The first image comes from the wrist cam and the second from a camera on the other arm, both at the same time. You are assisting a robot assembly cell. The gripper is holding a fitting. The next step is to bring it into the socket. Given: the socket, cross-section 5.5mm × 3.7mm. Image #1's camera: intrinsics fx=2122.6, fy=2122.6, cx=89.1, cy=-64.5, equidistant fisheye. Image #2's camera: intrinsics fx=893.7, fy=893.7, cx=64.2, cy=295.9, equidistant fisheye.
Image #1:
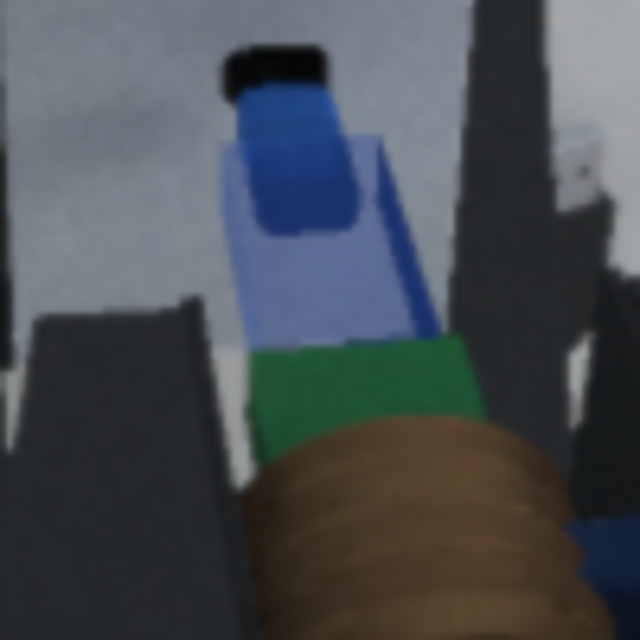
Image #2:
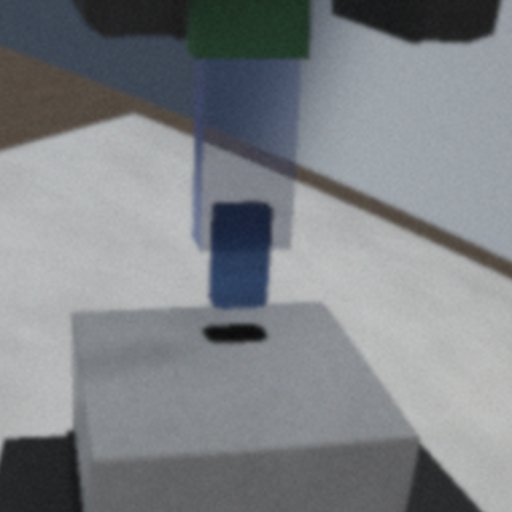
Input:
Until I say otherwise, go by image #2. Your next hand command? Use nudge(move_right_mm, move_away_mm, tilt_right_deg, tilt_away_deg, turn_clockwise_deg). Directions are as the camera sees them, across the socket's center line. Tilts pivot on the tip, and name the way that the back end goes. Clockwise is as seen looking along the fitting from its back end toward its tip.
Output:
nudge(0.0, 0.1, 0, 0, 0)
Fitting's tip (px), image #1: (284, 111)
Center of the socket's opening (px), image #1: (275, 76)
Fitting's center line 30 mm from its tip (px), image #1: (392, 542)
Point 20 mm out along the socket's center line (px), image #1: (340, 324)
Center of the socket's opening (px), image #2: (235, 333)
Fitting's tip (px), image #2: (237, 301)
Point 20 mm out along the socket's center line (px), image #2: (246, 98)
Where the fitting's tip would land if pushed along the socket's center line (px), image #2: (235, 334)
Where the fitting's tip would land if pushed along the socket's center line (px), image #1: (275, 79)
